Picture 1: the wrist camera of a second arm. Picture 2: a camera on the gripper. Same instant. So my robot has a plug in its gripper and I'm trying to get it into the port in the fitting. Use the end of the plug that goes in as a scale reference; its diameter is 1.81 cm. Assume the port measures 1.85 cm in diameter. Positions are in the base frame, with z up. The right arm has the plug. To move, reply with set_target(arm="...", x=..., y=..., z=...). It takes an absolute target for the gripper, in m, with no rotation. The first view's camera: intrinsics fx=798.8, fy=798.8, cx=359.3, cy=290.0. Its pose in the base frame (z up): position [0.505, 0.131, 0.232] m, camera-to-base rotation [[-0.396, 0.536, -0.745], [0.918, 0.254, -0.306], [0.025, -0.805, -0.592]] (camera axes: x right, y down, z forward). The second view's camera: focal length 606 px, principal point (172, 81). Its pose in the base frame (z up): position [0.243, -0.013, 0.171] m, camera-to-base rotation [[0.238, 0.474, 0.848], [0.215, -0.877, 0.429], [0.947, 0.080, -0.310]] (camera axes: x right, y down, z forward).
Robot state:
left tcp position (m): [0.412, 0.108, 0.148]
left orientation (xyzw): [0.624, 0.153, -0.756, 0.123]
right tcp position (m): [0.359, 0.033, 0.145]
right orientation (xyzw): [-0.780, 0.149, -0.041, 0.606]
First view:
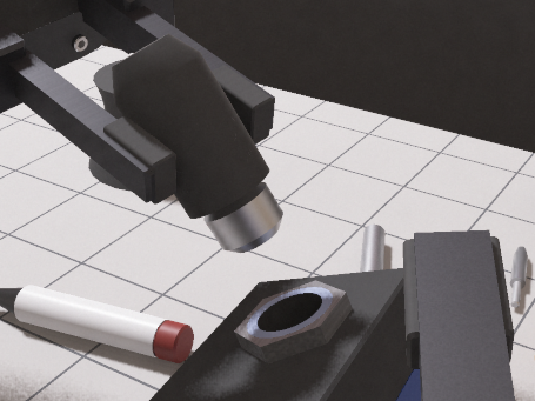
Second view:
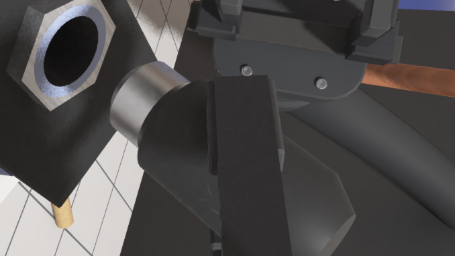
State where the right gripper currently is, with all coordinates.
[0.359, 0.033, 0.145]
